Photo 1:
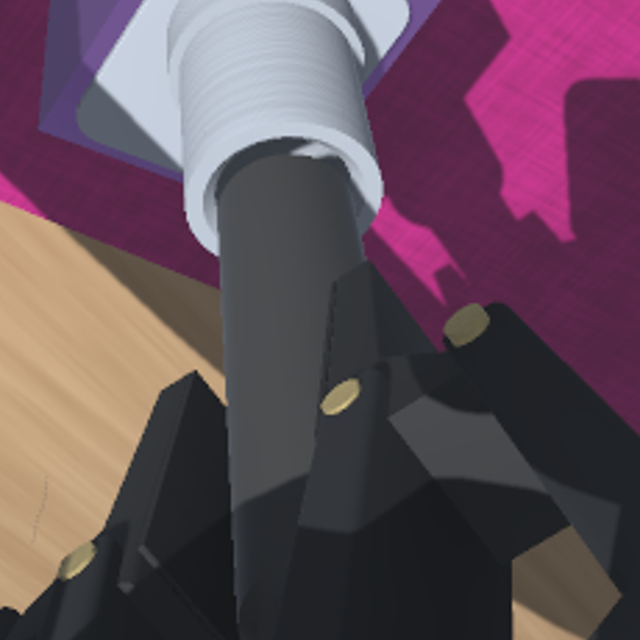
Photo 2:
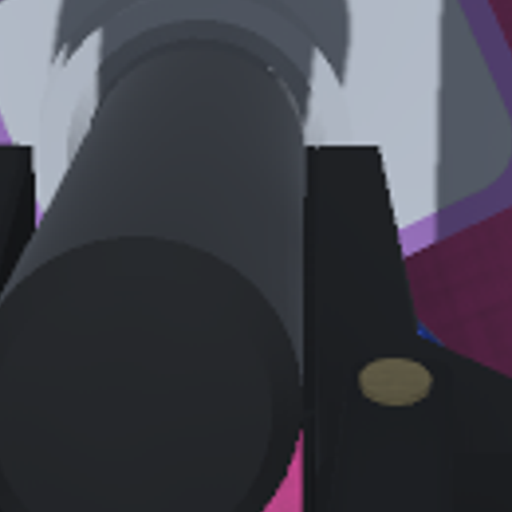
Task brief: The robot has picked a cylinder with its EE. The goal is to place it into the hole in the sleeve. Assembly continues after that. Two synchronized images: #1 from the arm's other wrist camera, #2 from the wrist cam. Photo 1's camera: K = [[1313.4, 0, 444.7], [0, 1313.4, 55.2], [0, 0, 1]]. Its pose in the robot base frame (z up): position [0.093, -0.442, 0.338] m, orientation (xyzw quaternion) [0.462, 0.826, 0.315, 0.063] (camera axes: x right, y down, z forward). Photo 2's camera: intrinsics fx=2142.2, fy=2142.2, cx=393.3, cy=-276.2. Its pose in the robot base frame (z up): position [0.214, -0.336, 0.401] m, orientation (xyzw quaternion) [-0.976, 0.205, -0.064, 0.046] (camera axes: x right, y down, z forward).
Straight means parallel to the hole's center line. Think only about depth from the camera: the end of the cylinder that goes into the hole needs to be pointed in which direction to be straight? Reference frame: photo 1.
Toward the camera
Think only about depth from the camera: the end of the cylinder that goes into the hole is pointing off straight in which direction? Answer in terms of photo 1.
Away from the camera
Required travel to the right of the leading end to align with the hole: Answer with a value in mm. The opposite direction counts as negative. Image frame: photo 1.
0.1
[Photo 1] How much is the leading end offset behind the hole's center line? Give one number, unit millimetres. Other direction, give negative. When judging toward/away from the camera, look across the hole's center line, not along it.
-0.2
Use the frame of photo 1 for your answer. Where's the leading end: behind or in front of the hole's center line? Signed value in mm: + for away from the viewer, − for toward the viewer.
-0.2
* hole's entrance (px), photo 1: (285, 199)
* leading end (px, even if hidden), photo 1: (285, 204)
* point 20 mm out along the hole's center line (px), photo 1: (297, 287)
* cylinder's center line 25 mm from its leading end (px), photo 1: (297, 300)
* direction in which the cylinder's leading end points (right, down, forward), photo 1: [-0.18, -0.46, 0.87]
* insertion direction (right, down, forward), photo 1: [-0.19, -0.58, 0.79]
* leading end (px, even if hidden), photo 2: (197, 153)
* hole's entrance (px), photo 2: (197, 149)
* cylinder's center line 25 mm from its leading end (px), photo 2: (183, 209)
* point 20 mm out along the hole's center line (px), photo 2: (200, 166)
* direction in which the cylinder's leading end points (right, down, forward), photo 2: [-0.04, 0.00, 1.00]
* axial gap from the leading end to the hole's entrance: 1.4 mm
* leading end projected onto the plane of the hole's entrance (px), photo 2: (197, 151)
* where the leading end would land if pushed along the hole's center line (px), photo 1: (284, 198)
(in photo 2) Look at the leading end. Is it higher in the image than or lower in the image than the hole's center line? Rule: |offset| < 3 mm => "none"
none
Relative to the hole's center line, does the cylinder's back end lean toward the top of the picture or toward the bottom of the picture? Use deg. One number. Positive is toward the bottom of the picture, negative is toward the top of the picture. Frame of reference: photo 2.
7.0
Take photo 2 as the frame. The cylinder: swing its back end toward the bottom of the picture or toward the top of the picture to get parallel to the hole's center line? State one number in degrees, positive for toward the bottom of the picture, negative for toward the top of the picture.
-7.0
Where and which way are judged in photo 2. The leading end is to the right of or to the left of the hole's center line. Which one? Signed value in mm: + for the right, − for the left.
0.0
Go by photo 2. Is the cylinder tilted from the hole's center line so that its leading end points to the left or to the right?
right
